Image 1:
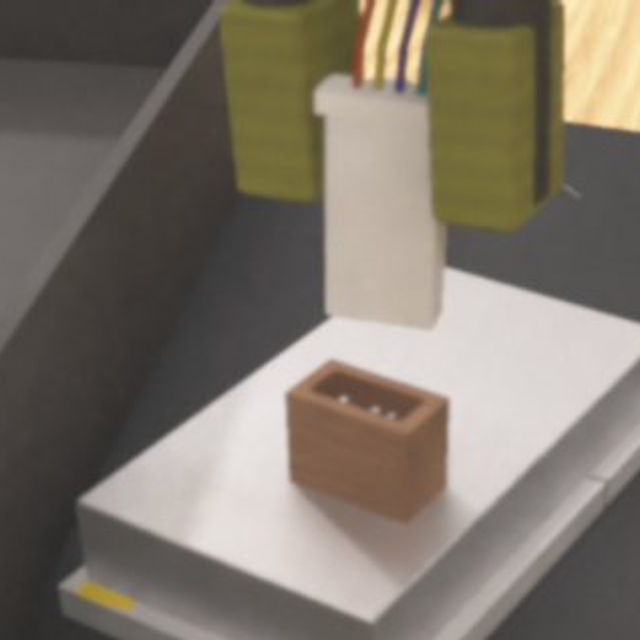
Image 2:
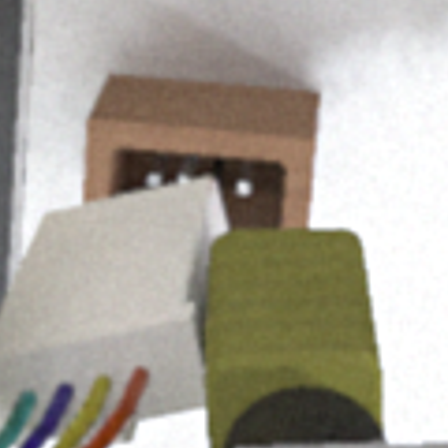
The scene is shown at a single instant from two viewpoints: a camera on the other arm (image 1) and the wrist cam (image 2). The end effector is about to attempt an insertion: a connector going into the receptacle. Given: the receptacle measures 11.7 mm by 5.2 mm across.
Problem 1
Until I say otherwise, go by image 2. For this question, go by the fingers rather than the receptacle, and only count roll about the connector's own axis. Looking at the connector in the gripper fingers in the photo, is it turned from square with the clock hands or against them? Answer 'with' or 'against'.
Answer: against
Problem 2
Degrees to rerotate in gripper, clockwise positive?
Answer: +12°
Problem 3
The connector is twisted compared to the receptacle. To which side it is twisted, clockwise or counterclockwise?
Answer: Counterclockwise
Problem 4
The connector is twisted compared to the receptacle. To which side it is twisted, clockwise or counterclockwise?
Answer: Counterclockwise
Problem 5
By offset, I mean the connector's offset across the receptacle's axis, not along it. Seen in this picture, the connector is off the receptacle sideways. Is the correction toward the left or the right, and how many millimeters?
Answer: Toward the right, 3 mm
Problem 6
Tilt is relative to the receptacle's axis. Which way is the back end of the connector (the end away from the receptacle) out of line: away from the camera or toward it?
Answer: Away from the camera
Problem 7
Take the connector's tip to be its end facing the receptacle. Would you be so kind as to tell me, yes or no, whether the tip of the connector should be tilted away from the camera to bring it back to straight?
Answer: Yes
